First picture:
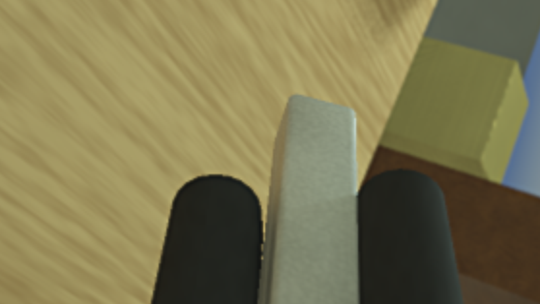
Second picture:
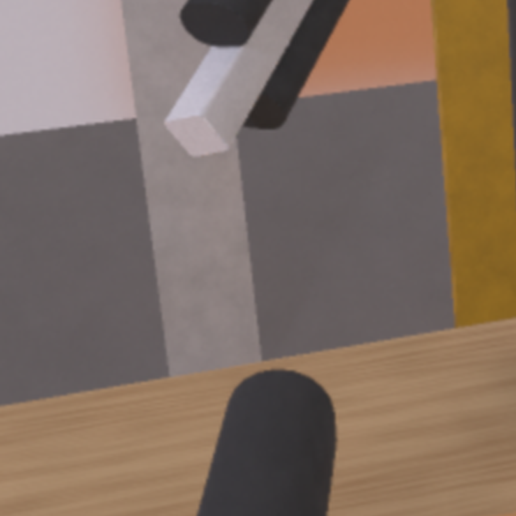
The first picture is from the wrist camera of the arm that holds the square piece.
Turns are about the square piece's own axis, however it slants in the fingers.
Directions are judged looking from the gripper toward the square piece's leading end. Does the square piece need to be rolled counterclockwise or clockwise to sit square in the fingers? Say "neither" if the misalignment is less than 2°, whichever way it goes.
counterclockwise
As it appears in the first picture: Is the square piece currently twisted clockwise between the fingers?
yes
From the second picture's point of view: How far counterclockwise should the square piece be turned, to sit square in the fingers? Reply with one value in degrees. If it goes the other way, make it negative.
-18
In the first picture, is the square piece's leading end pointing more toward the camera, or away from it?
away
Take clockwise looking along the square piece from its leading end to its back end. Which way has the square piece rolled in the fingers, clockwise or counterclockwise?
counterclockwise
